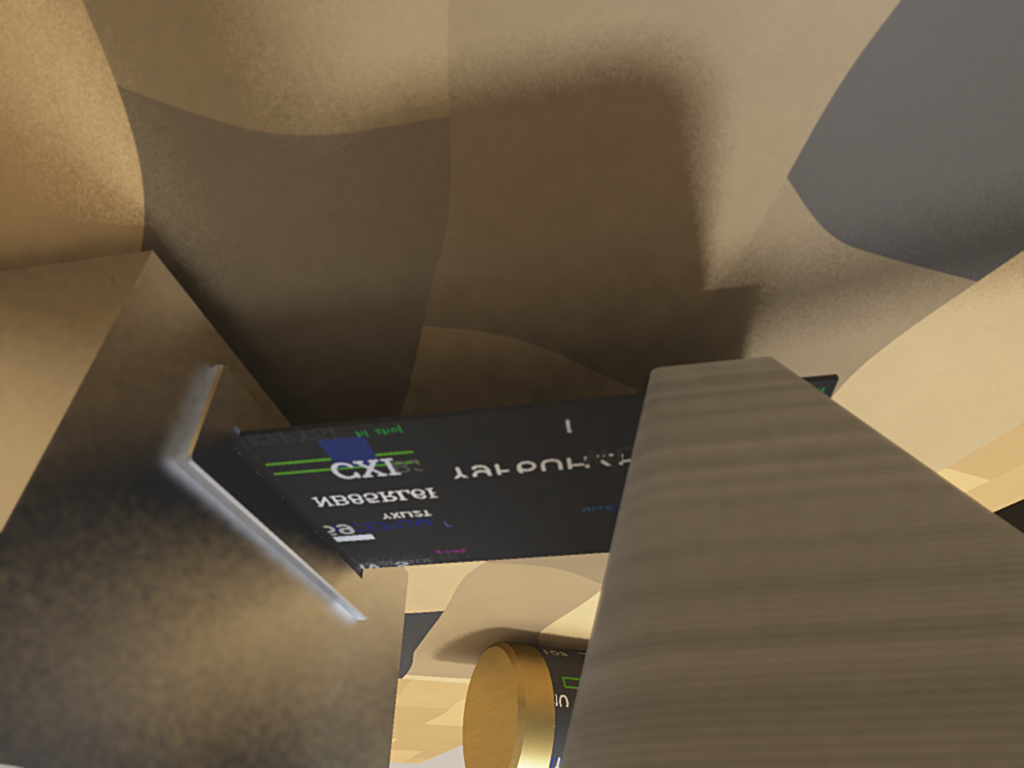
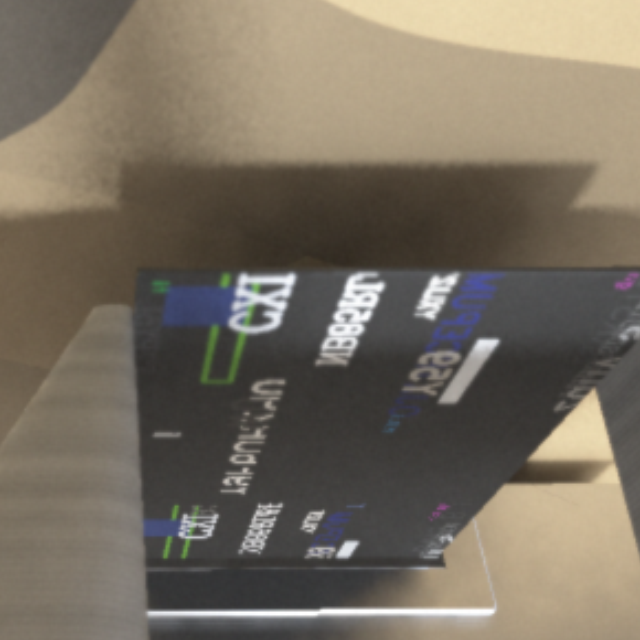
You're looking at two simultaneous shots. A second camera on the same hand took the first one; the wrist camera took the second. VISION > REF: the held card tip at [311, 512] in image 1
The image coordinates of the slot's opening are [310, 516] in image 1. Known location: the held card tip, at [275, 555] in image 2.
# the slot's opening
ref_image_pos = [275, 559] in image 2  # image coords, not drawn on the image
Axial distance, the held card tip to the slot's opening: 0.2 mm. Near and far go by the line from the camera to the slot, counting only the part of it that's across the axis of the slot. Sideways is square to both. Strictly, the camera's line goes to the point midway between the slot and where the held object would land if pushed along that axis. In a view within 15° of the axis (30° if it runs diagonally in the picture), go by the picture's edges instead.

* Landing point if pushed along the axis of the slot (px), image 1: [310, 512]
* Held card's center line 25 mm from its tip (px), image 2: [302, 500]
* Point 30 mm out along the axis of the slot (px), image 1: [469, 503]
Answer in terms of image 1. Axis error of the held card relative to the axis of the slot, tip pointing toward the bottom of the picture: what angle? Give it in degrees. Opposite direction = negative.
0
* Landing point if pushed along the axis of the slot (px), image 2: [275, 555]
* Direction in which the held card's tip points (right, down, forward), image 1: [-0.99, 0.10, 0.12]
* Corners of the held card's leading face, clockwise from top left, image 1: [243, 436], [360, 562], [359, 566], [242, 441]
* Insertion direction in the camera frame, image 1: [-0.99, 0.10, 0.12]
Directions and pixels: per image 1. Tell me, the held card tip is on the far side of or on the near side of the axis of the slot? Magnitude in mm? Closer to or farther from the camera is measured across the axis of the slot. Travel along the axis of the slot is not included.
Far side, 0.3 mm
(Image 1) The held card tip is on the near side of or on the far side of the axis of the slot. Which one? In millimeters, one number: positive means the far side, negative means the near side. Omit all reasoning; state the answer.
0.3
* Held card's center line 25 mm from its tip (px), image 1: [443, 502]
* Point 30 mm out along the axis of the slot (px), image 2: [309, 493]
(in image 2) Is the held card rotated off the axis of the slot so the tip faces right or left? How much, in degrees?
0 degrees
